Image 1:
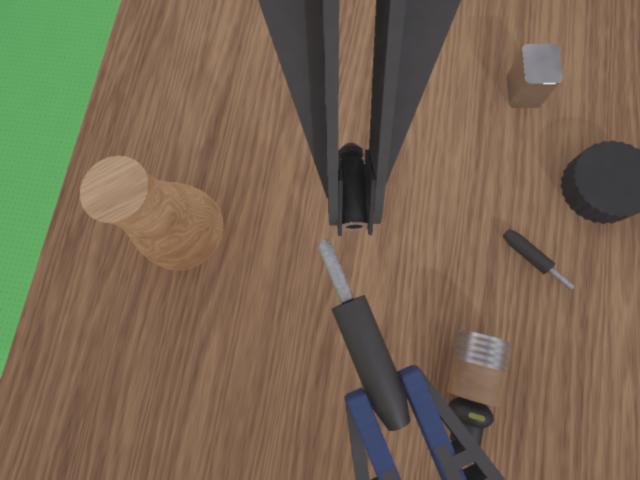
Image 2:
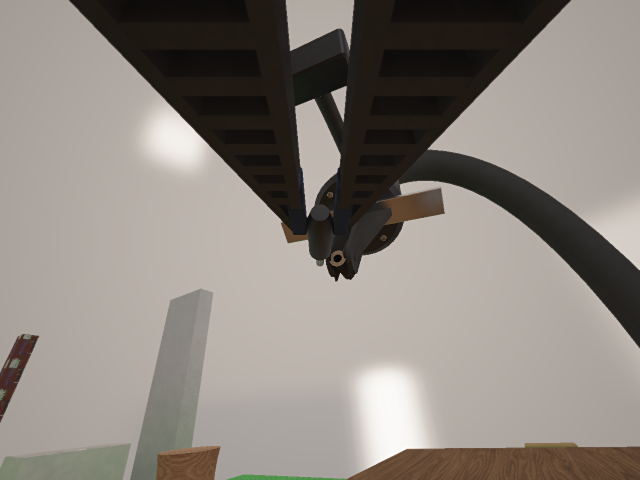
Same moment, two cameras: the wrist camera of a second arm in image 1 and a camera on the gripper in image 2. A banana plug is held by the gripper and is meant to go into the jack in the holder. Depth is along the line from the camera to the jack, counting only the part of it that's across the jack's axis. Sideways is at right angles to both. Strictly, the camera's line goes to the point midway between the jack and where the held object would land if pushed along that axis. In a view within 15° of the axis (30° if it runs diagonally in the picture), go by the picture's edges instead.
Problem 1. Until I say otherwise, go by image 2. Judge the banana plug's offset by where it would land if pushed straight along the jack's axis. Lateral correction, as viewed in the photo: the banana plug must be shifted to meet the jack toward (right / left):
Right

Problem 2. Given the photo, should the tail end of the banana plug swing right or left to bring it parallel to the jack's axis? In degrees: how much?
14° left

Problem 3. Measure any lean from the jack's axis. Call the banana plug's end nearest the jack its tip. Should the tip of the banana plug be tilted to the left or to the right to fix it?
The tip should be tilted to the right.

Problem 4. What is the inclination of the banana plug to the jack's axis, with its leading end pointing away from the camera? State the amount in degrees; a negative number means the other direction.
17
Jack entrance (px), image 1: [354, 226]
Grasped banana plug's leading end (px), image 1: [323, 241]
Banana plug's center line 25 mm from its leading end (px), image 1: [358, 326]
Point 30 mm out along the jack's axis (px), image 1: [359, 339]
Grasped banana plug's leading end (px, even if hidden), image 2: [320, 263]
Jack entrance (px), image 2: [337, 258]
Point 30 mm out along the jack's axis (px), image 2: [316, 229]
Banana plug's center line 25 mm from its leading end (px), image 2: [320, 244]
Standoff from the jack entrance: 3.2 mm
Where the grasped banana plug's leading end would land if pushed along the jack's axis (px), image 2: [322, 265]
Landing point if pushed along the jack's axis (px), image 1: [322, 229]

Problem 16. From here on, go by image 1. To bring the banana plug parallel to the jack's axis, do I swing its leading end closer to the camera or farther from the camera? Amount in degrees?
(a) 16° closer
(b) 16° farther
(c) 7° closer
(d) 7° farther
d

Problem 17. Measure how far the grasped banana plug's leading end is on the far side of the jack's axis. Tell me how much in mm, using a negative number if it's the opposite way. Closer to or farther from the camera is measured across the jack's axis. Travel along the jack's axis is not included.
2.4

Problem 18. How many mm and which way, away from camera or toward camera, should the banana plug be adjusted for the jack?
2.4 mm toward the camera.
